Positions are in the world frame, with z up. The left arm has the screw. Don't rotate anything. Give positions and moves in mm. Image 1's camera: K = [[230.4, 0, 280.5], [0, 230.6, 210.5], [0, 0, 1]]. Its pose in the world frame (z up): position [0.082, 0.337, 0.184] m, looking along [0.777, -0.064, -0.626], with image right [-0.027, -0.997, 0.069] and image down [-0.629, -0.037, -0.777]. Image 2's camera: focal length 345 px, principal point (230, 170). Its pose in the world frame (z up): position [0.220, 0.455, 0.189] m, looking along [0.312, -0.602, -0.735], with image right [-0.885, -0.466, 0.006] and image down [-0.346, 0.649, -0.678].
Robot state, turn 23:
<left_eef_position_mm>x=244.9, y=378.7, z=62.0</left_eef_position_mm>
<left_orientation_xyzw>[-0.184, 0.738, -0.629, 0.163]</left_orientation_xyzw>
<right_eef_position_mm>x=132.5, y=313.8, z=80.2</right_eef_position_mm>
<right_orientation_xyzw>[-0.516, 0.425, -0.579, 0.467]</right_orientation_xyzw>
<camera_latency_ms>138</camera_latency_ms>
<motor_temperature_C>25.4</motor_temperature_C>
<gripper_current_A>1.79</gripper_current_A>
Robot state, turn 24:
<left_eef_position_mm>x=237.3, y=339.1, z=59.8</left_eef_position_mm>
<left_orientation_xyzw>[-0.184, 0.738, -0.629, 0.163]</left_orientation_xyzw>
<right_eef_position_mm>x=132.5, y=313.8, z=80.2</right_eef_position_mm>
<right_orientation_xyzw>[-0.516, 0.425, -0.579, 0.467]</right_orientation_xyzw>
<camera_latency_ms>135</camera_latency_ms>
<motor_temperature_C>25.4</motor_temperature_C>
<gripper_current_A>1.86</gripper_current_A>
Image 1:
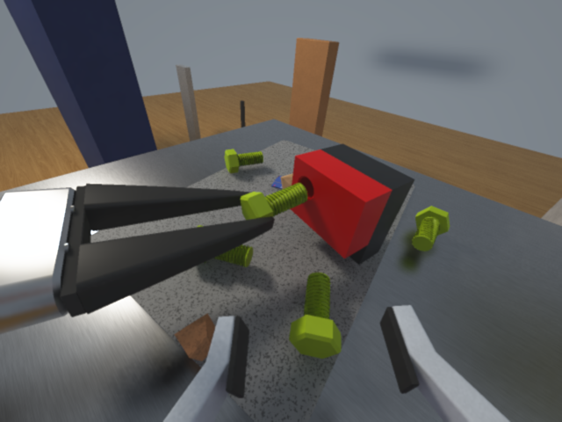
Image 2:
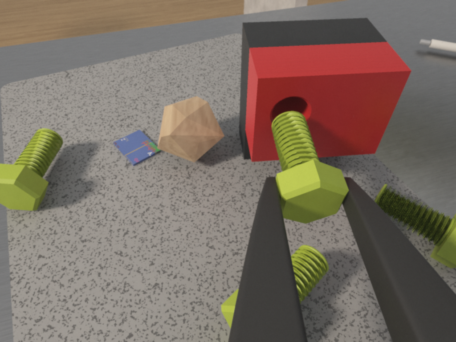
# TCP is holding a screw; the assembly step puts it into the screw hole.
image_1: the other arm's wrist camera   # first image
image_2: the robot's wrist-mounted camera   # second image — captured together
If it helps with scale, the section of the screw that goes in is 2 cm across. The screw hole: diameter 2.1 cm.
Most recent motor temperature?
25.4 C

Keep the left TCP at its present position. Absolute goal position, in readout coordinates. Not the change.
x=237.3, y=339.1, z=59.8
